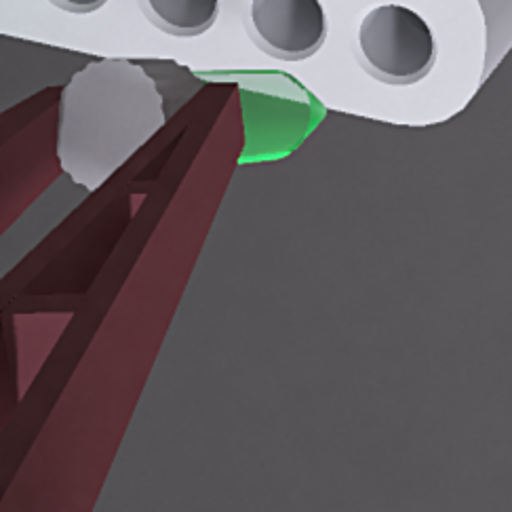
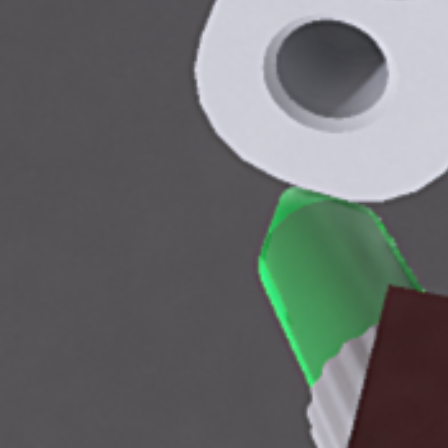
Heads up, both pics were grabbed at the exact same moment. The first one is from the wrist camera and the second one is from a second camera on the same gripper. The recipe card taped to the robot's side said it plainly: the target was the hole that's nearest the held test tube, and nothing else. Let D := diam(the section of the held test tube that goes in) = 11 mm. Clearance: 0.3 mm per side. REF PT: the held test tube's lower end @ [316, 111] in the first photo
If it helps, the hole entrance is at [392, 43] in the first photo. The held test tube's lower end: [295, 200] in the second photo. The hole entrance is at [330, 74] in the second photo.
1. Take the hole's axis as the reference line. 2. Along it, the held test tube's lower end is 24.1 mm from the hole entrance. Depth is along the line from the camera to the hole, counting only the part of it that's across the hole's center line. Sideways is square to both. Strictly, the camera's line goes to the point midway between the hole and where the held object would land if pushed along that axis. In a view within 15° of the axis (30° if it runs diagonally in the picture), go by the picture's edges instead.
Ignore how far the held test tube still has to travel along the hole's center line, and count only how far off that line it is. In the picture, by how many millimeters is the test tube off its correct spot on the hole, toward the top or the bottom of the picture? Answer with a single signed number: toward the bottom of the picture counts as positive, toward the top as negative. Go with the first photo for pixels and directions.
-1 mm
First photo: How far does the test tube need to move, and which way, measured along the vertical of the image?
1 mm toward the bottom
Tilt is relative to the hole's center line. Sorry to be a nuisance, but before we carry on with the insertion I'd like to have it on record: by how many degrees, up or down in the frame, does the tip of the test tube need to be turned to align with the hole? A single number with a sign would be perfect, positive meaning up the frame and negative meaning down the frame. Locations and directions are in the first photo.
+22°
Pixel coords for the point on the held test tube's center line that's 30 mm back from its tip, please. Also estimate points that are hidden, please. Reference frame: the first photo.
[159, 121]
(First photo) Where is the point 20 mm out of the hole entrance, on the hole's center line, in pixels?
[332, 103]
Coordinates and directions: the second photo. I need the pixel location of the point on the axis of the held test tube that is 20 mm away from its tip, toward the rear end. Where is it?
[359, 320]
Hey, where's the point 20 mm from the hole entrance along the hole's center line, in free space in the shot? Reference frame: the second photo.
[293, 175]
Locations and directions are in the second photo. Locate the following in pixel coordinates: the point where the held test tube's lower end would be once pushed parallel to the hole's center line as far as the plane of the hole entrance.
[339, 75]
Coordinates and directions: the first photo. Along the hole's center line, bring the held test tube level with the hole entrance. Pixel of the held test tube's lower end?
[391, 38]
